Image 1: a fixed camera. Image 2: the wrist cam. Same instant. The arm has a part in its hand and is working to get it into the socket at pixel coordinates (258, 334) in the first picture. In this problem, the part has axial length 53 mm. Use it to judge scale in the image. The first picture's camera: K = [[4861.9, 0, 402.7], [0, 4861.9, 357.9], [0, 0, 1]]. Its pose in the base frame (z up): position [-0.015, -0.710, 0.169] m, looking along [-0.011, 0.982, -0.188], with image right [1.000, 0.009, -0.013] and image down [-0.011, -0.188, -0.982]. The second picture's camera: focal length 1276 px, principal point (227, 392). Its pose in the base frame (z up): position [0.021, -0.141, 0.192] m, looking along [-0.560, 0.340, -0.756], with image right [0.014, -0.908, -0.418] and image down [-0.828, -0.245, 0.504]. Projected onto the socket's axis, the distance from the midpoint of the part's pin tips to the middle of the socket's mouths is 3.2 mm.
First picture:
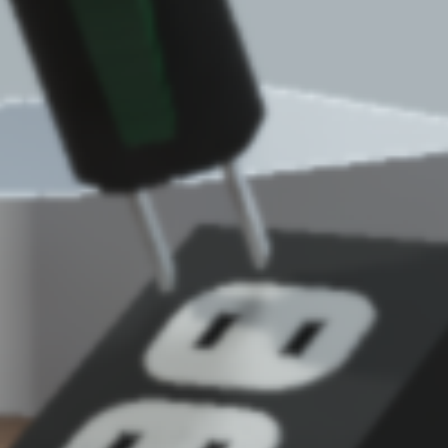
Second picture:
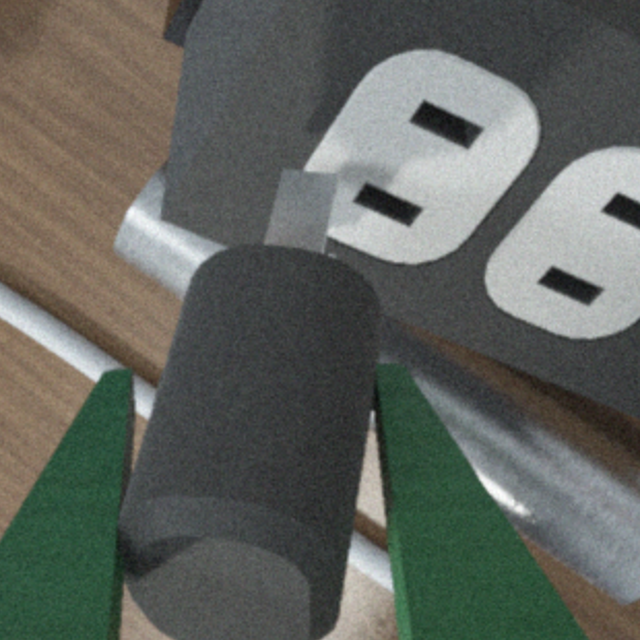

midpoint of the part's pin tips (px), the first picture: (216, 270)
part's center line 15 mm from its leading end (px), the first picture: (179, 167)
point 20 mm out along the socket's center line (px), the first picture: (222, 202)
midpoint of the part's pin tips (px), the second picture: (310, 215)
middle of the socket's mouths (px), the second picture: (416, 166)
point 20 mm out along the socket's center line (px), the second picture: (426, 277)
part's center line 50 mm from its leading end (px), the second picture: (229, 576)
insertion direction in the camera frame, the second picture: [0.05, -0.71, 0.70]
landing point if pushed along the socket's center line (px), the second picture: (310, 199)
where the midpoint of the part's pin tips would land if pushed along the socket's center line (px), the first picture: (221, 291)
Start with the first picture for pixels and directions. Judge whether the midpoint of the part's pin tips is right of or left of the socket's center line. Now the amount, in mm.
left, 3.1 mm
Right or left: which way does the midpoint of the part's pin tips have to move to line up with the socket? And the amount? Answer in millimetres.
right, 3.1 mm
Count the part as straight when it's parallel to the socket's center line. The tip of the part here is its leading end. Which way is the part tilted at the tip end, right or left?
Right
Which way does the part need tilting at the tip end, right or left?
Left
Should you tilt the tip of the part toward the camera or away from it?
away
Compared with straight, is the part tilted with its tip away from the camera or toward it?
It's tilted with its tip toward the camera.
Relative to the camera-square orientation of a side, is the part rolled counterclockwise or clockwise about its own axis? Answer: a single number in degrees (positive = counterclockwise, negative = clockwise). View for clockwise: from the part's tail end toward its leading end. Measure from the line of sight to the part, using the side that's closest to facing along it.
-10
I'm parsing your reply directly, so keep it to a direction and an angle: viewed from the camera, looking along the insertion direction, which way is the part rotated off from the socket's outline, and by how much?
counterclockwise 28°
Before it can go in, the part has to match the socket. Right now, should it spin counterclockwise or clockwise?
clockwise
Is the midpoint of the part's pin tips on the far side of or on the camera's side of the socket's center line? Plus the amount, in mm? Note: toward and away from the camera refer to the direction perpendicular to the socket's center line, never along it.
far side, 12.8 mm
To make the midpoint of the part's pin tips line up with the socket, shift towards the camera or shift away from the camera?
towards
